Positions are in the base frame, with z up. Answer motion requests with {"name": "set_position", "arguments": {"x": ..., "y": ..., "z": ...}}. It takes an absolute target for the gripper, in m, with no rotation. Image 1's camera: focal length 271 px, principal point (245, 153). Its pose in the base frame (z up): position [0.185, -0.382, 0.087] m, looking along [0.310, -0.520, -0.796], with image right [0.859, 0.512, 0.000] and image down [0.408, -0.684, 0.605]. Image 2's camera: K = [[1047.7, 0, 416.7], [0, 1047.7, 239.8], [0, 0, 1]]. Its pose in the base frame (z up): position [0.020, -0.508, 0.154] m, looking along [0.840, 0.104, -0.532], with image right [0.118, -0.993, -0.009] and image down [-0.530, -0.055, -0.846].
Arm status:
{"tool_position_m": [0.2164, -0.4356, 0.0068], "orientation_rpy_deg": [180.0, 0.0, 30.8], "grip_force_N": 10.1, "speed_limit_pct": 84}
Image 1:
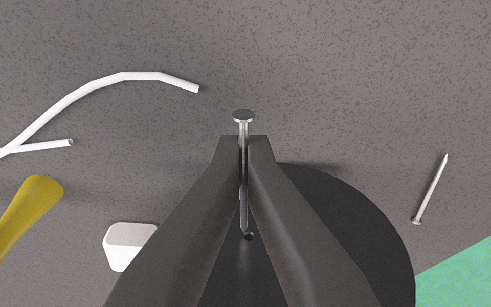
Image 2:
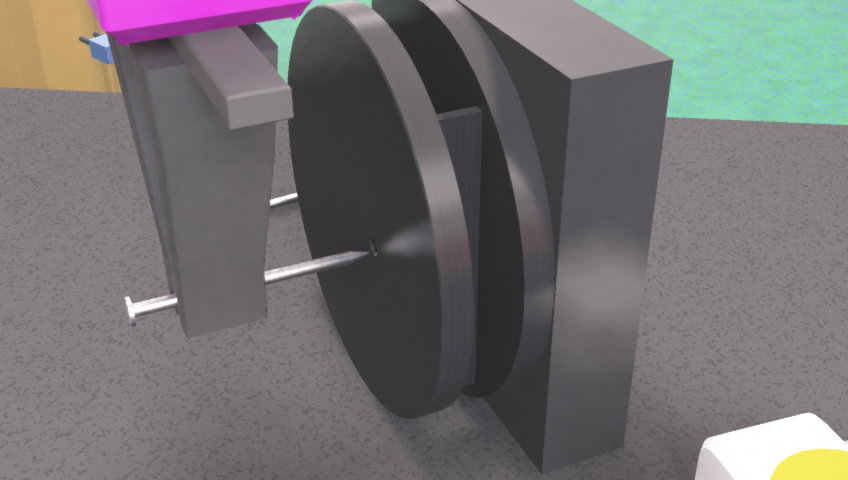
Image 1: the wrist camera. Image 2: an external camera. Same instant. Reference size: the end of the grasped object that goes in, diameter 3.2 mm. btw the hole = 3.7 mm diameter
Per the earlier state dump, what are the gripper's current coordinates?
[0.2164, -0.4356, 0.0068]
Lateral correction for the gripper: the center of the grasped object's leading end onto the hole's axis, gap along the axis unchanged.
{"name": "set_position", "arguments": {"x": 0.2183, "y": -0.4345, "z": 0.0069}}
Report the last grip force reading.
10.1 N
